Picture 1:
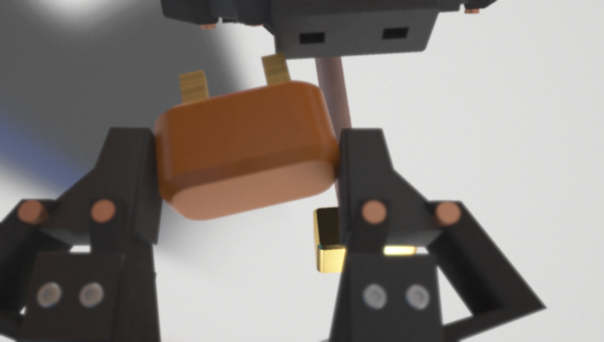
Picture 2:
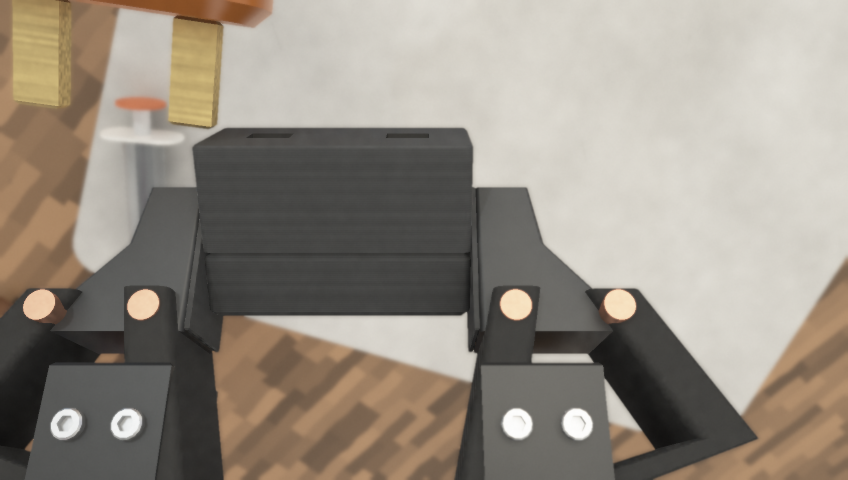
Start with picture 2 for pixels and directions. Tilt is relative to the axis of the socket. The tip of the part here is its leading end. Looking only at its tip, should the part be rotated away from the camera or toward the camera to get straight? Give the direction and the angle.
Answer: Away from the camera, 2°
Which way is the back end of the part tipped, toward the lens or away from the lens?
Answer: Away from the lens
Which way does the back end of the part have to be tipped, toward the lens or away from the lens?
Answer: Toward the lens
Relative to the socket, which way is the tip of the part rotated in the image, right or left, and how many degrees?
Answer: Left, 9 degrees
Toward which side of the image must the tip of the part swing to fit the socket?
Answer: Right
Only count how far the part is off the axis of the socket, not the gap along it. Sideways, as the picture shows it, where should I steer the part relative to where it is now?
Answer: Further right
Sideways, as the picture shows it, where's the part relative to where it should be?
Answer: Too far left
